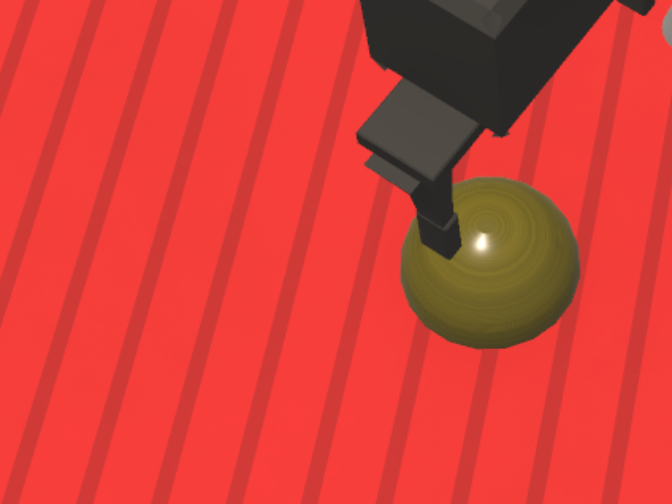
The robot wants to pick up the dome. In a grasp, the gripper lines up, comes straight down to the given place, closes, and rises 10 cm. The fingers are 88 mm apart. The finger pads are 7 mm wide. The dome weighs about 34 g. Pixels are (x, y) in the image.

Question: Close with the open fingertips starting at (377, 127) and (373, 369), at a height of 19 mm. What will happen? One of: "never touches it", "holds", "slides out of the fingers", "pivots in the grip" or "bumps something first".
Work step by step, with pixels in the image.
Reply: Way in: clear.
Between the pads: nothing. They close 10 mm to the side of it.
Answer: never touches it
